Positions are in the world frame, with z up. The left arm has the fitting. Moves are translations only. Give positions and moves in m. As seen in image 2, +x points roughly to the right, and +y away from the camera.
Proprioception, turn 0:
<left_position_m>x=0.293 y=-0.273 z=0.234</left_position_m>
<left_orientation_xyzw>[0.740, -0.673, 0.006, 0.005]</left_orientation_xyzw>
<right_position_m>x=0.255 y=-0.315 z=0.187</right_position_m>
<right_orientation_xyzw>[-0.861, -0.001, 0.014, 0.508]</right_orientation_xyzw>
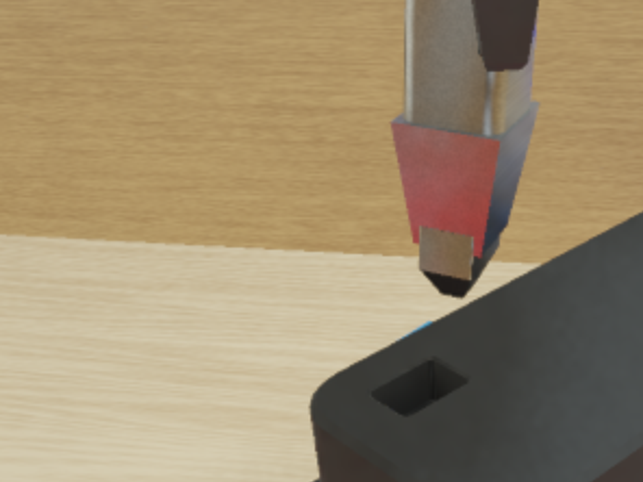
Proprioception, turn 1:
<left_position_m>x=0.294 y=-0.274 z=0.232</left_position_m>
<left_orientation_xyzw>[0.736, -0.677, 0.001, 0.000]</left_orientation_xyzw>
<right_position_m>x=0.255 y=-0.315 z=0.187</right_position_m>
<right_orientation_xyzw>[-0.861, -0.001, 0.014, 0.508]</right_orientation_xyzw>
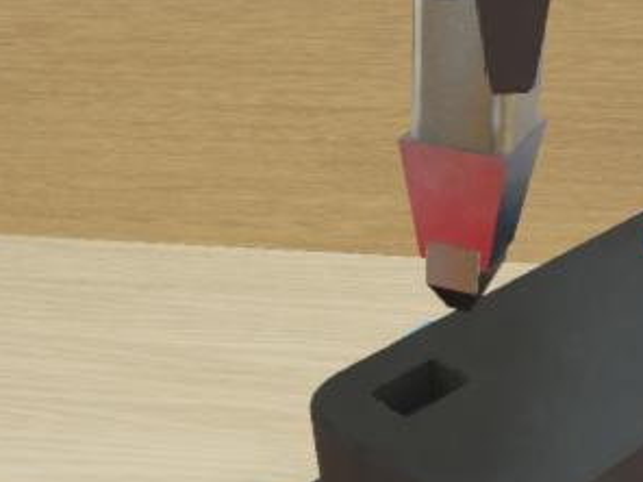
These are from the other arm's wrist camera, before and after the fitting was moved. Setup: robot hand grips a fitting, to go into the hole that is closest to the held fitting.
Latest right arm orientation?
[-0.861, -0.001, 0.014, 0.508]
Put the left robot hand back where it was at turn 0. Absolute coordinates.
x=0.293 y=-0.273 z=0.234
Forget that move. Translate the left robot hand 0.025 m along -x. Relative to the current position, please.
x=-0.025 y=0.000 z=0.000
